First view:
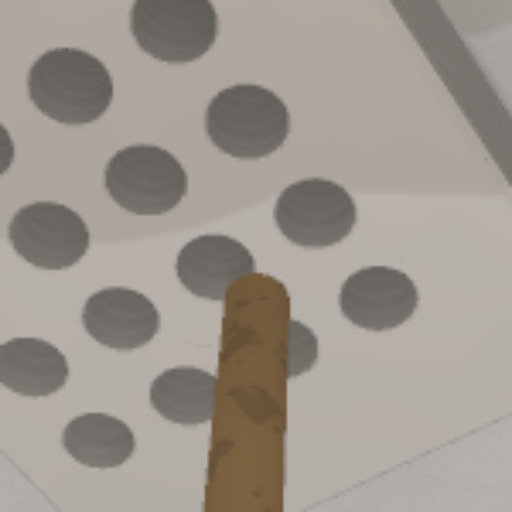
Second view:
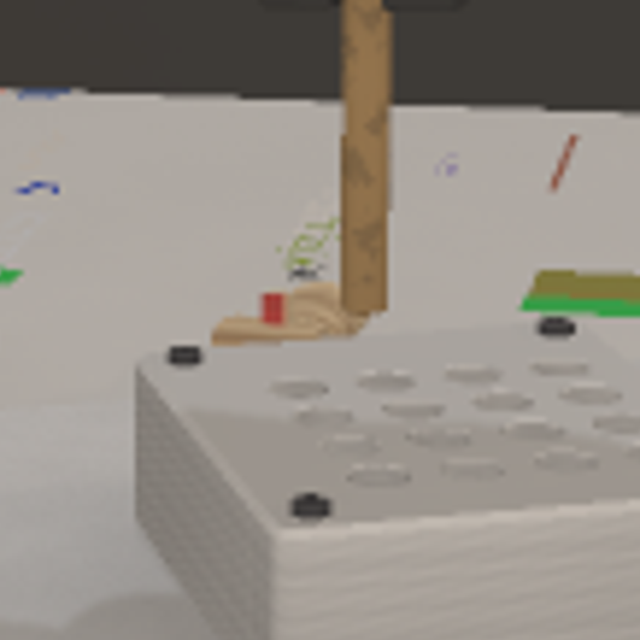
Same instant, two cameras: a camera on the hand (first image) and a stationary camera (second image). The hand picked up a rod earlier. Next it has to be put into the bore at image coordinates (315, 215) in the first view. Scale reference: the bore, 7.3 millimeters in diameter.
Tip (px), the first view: [257, 299]
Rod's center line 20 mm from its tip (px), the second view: [365, 140]
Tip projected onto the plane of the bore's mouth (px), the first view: [264, 214]
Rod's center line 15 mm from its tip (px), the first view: [250, 409]
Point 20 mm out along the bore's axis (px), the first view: [312, 348]

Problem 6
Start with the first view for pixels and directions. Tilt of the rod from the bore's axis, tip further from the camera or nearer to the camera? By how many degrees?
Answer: Further, 2.1°

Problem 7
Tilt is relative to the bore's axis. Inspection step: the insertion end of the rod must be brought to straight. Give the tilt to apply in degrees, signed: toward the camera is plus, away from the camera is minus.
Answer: 2.1°
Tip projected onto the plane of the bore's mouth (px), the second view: [361, 420]
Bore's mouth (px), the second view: [323, 416]
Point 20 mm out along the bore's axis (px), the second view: [327, 251]

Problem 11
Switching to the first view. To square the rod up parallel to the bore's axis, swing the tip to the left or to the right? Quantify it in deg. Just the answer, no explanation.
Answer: Right, 0.5°
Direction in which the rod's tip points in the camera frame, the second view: [0.05, 0.91, 0.42]
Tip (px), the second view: [364, 309]

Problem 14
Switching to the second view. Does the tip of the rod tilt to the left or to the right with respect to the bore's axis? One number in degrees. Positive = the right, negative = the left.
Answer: 1.1
